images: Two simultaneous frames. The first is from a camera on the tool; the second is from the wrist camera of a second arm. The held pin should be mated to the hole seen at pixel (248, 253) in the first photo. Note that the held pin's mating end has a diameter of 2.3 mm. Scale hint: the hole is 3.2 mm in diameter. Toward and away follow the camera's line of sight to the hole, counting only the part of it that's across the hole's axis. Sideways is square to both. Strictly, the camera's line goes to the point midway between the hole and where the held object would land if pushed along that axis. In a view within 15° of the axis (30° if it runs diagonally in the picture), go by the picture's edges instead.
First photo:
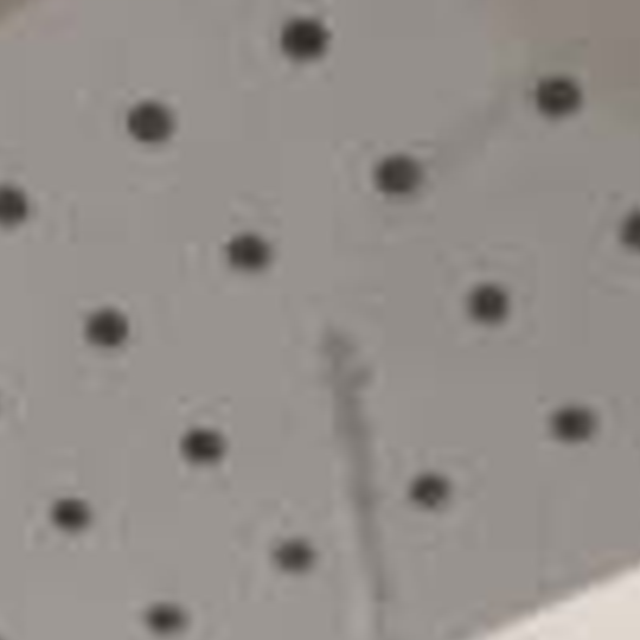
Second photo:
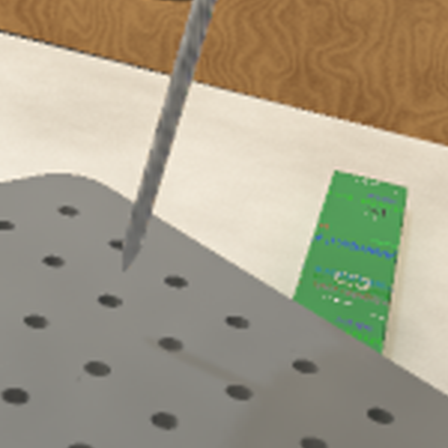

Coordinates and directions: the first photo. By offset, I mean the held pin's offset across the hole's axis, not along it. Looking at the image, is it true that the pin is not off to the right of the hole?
No
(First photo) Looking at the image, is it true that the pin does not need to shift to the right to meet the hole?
Yes
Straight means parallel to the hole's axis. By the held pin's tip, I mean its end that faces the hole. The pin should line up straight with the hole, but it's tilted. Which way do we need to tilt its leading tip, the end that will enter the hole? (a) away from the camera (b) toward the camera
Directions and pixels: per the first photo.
b
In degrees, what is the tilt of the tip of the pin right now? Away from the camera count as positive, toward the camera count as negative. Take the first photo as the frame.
+5°
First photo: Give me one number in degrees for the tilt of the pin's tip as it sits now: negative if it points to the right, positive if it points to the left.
+8°
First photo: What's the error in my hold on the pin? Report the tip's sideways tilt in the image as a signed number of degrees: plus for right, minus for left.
-8°
